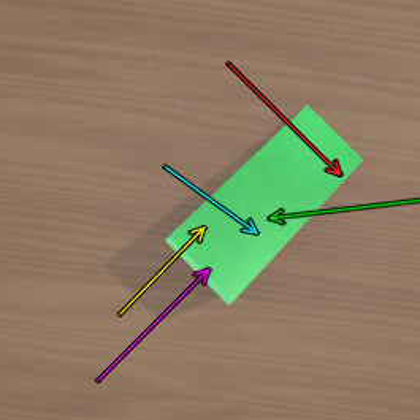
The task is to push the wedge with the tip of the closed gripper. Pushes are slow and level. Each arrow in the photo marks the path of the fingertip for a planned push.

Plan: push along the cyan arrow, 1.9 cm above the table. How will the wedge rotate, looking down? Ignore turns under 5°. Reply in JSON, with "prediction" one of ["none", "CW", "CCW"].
{"prediction": "CCW"}
